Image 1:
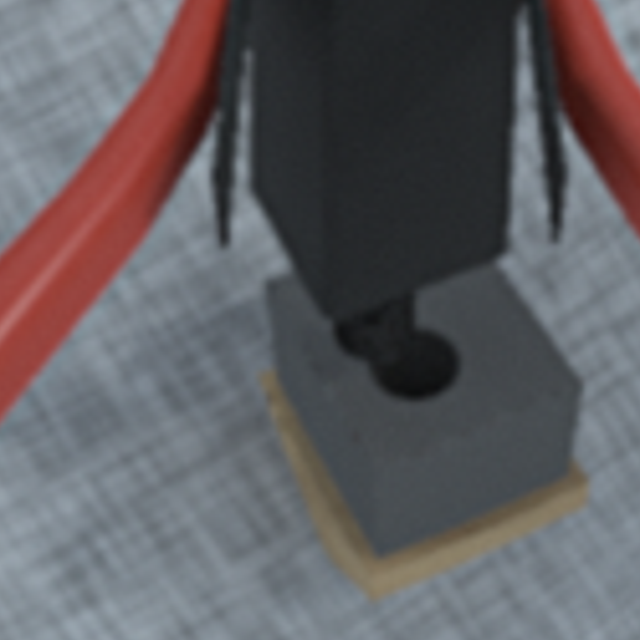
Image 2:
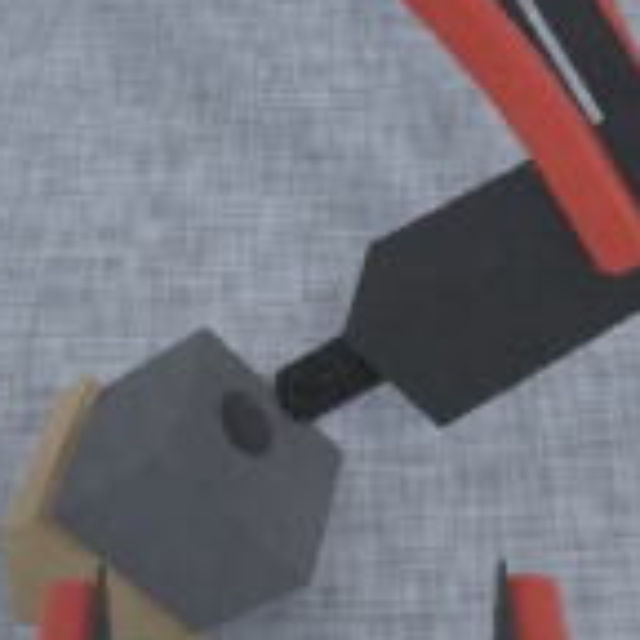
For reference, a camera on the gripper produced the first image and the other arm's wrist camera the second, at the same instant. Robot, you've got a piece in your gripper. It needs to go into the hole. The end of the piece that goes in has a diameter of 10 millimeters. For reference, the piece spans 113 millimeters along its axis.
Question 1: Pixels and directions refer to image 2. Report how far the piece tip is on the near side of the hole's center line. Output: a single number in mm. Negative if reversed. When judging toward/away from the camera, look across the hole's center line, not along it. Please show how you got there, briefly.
Image 2: tip at [294, 396], hole at [245, 423]
Image 1: tip at [373, 331], hole at [414, 363]
Let g be the gap along the axis, d the offset away from image 2's camera, and s the offset downward in image 2
s ≈ 0.0 mm
In image 2 it looks 8.7 mm out along the axis: 0.8 g + 0.6 d = 8.7
In image 1 it looks -5.0 mm across the axis (right is positive): -1.0 d + 0.06 s = -5.0
Solving: g = 7.1 mm, d = 5.0 mm
So: -5.0
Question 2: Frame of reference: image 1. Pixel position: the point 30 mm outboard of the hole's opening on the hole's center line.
[414, 223]
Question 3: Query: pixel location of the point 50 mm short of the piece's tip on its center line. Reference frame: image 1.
[380, 53]
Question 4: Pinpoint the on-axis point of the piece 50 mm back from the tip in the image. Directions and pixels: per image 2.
[545, 257]
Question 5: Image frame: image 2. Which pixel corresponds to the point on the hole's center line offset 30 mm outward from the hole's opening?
[389, 342]
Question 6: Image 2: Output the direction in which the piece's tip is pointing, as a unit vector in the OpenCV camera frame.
[-0.70, 0.45, 0.56]
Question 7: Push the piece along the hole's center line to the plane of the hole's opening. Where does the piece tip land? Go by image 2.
[262, 414]
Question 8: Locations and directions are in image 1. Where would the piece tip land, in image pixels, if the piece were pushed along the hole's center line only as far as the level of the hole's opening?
[374, 361]
